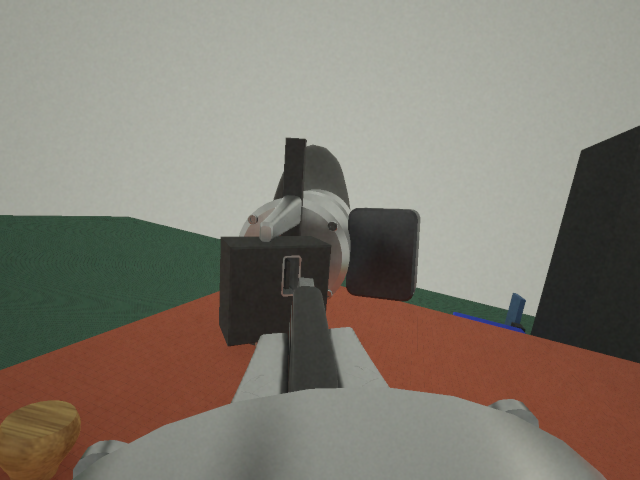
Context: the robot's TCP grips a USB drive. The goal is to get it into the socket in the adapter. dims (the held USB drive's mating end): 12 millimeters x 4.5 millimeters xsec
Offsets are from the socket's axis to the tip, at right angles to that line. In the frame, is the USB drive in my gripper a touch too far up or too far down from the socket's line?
down
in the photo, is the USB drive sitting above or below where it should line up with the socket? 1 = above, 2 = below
2
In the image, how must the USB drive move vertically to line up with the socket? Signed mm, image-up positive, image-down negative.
+3.0 mm
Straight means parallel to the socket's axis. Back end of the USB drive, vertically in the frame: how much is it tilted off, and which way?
3°, down
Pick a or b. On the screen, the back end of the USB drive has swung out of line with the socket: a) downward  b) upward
a
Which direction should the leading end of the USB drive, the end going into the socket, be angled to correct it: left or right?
left
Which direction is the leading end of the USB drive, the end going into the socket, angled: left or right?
right
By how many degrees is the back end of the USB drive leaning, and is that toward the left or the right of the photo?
21°, toward the left.
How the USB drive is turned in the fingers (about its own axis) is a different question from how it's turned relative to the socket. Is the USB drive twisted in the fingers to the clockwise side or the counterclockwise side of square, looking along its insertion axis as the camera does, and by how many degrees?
the clockwise side, 10 degrees
